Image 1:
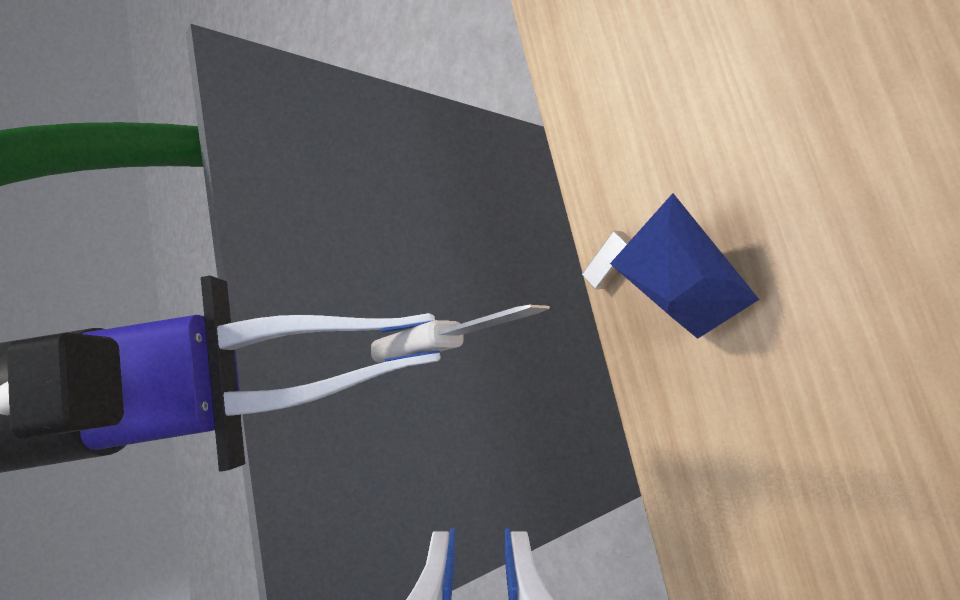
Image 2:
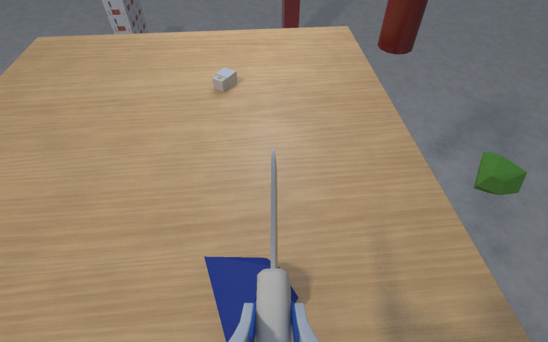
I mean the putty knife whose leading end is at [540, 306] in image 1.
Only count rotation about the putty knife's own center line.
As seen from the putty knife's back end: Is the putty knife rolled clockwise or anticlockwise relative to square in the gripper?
anticlockwise
